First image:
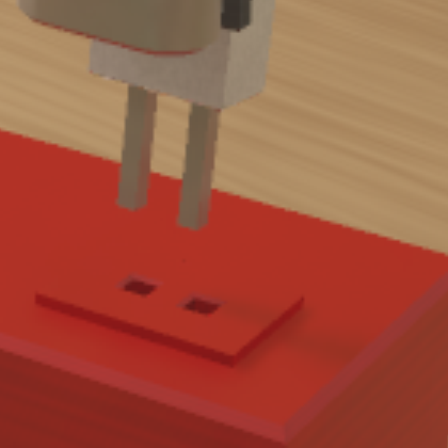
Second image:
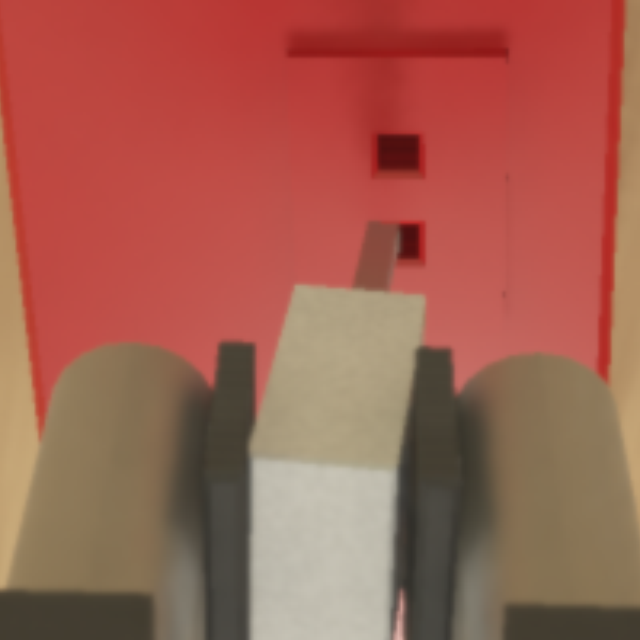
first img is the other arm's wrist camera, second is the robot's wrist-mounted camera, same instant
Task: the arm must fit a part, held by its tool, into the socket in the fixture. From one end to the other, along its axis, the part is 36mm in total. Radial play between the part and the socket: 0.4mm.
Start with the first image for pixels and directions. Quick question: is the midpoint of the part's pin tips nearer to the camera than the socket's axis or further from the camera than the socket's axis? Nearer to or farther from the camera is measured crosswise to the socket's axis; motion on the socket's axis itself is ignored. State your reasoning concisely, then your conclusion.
The first image: tip at (161, 214), socket at (169, 294)
The second image: tip at (381, 280), socket at (398, 200)
Let g be the gap along the axis, d the offset away from the first image's camera, and s the offset to the right in the first image
s ≈ -1.5 mm
In the first image it looks 8.8 mm out along the axis: 0.89 g + 0.46 d = 8.8
In the second image it looks -1.0 mm across the axis (right is positive): -0.86 d - 0.51 s = -1.0
Solving: g = 8.8 mm, d = 2.1 mm
Answer: Further

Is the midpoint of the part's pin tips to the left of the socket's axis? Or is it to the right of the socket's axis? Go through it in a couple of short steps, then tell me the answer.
Tip at (161, 214), socket at (169, 294)
Gap along the axis ≈ 8.8 mm
Pushed straight in, it lands at (157, 284)
Its miss has a component of 13.0 px to the left
Scale that way ≈ 8.86 px/mm
Offset = 13.0 / 8.86 = 1.5 mm
Answer: Left

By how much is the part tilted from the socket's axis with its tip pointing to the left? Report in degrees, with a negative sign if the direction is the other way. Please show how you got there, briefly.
Tip at (161, 214)
10 mm back along its center line: (170, 130)
If it were straight, that would be at (166, 132)
The difference has a component of 3.7 px to the right
At about 9.13 px/mm, that's 3.7 / 9.13 = 0.4 mm
Its rear end leans asin(0.4 / 10) = 2° that way, so its tip points to the left
Answer: 2

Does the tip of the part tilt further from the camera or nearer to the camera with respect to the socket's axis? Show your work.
Tip at (161, 214)
10 mm back along its center line: (170, 130)
If it were straight, that would be at (166, 132)
The difference has a component of 2.3 px further from the camera
At about 3.58 px/mm, that's 2.3 / 3.58 = 0.6 mm
Its rear end leans asin(0.6 / 10) = 3° that way, so its tip points nearer to the camera
Answer: Nearer

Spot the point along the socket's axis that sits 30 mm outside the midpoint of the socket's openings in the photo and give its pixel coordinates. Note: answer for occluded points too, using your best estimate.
(186, 43)

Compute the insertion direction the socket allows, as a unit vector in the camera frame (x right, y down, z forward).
[-0.03, 0.88, 0.47]

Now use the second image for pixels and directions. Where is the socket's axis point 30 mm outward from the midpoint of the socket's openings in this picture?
(388, 413)

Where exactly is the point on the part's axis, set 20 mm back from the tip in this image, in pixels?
(350, 428)

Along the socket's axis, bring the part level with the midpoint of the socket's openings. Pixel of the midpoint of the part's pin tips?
(384, 225)

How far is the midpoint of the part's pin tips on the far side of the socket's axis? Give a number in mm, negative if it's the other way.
2.3
